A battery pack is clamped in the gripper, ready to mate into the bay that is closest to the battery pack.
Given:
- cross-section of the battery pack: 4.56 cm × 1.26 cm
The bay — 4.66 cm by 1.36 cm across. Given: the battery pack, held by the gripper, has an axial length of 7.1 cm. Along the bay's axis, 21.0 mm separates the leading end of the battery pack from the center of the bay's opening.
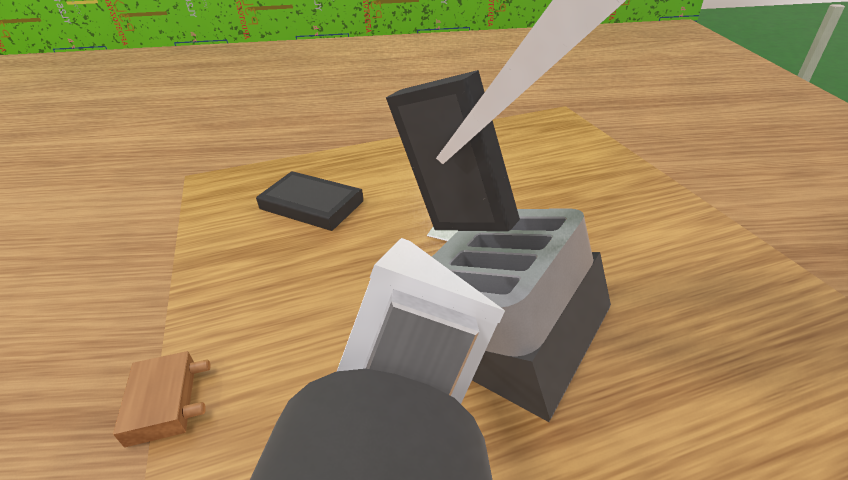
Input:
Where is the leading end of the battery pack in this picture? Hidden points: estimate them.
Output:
(475, 224)

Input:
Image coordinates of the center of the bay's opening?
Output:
(491, 259)

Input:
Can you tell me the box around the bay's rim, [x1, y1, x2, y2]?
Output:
[448, 250, 537, 270]

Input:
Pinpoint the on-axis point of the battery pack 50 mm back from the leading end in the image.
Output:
(444, 129)

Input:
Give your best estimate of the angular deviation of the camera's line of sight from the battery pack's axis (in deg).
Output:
65 degrees

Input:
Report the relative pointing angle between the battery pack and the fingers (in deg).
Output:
57 degrees

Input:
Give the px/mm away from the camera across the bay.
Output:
1.0

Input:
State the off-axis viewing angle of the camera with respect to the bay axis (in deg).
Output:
61 degrees

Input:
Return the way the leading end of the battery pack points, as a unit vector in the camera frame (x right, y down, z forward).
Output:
[0.33, 0.85, 0.42]

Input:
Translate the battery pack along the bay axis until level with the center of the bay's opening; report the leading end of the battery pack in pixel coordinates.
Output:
(486, 259)

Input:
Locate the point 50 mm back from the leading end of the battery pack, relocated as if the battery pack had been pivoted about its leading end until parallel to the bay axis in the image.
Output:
(444, 129)

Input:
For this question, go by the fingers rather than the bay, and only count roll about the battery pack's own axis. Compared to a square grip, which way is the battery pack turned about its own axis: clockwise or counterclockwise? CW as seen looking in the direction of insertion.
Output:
Clockwise

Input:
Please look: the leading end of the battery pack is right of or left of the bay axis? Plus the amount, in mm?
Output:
Left, 2.2 mm

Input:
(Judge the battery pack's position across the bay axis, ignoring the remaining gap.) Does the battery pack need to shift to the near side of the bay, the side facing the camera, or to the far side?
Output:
near

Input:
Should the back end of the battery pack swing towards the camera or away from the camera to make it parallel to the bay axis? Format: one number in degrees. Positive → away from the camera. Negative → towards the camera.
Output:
0

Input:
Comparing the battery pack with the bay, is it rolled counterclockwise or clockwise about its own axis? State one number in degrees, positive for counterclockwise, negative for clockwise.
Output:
1
